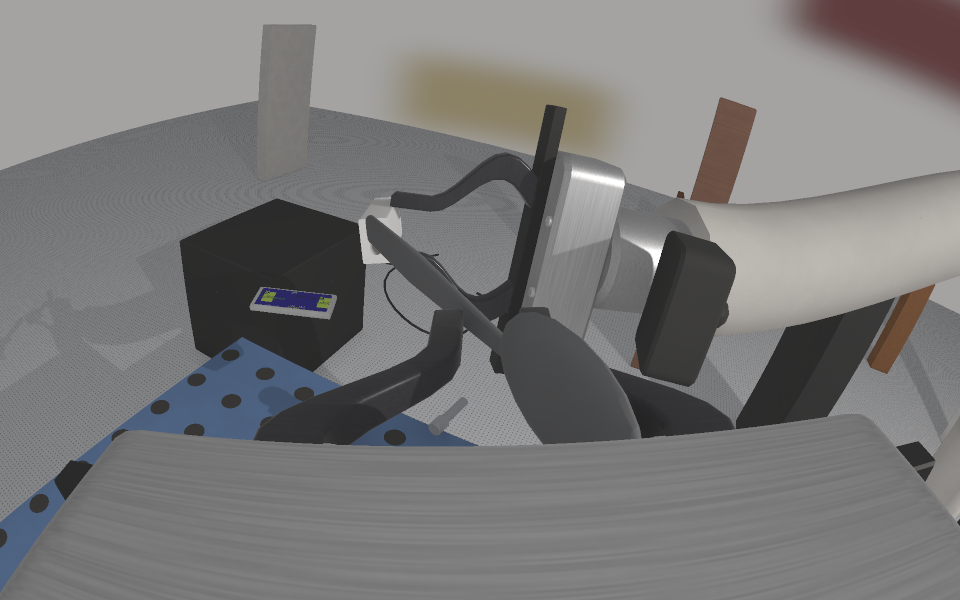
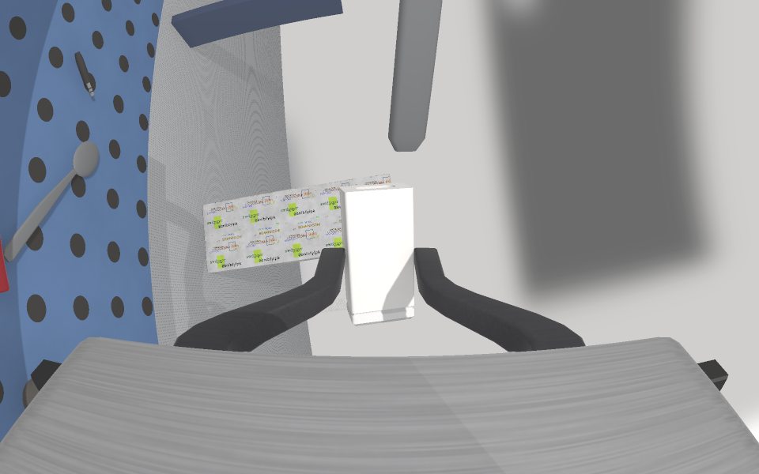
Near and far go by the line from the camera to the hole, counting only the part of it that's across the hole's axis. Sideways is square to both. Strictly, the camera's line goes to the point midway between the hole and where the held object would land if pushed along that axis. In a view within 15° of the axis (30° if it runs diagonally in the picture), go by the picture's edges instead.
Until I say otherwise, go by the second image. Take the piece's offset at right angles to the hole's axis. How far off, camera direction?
2.2 mm too far from the camera.
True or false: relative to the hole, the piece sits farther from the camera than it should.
True
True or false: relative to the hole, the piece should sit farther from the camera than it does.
False
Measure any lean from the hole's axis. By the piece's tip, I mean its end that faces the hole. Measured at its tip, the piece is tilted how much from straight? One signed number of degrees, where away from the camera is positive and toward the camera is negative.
+24°
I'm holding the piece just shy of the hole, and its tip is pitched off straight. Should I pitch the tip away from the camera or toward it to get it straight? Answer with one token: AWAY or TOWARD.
TOWARD
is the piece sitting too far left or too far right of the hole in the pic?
too far right
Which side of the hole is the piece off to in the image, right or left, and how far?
Right, 9.1 mm
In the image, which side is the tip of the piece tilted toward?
Left
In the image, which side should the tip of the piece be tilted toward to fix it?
Right
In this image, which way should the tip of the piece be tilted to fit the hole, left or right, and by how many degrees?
Right, 6 degrees
